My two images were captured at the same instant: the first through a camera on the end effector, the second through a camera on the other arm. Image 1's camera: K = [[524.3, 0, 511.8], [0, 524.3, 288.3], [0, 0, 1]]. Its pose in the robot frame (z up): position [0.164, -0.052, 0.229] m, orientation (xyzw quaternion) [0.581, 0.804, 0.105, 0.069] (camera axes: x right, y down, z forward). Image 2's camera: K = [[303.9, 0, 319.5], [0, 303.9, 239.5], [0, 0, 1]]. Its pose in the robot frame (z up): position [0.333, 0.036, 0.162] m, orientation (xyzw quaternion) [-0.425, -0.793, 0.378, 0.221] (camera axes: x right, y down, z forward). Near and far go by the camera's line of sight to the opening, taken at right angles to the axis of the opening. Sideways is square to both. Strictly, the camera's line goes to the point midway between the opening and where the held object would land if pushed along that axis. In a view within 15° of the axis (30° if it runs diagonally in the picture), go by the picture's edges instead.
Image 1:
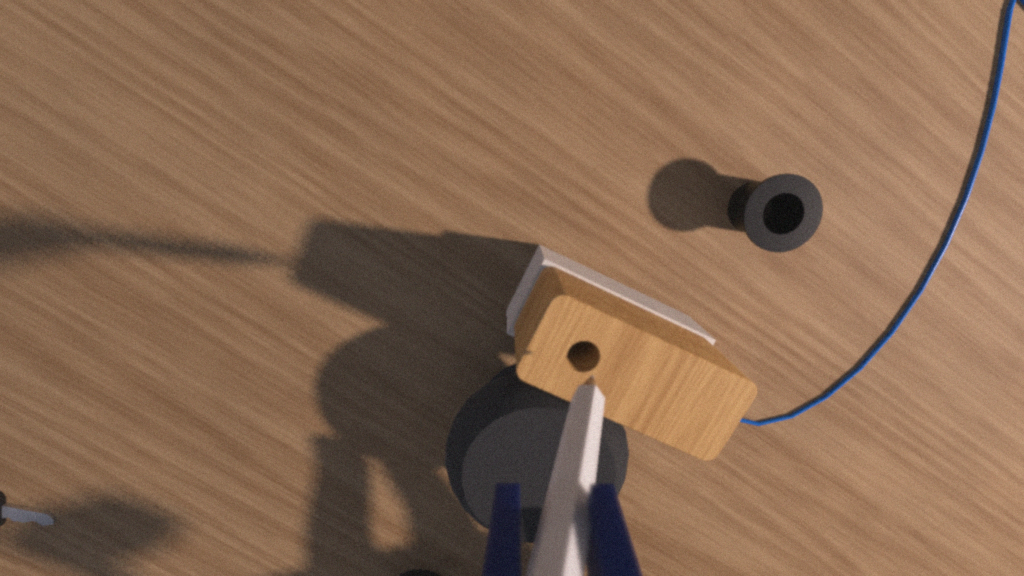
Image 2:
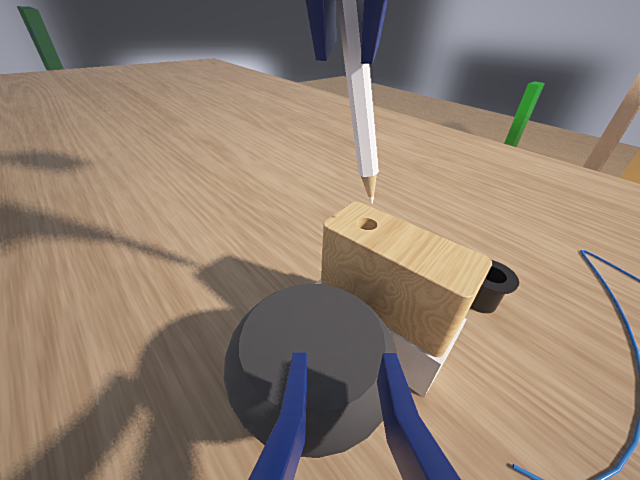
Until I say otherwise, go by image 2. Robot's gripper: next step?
Tilt the held pencil's back end 13 deg to the right, pivoting on its leading end. Move the held pencil 0.8 mm to the left and 1.0 mm further from the camera. Then guide it straight in.
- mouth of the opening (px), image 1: x=583, y=356
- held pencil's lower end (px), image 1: x=592, y=376
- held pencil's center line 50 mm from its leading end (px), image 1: x=574, y=472
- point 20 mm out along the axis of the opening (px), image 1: x=593, y=383
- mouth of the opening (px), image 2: x=366, y=223
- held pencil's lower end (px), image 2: x=371, y=203
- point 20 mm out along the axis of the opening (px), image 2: x=372, y=188
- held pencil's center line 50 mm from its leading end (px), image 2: x=359, y=87
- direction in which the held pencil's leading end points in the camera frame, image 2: [0.19, 0.82, 0.55]
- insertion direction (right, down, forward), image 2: [-0.03, 0.79, 0.62]
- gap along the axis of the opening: 12.7 mm
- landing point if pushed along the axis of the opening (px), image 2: x=368, y=225
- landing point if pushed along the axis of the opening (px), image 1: x=585, y=359
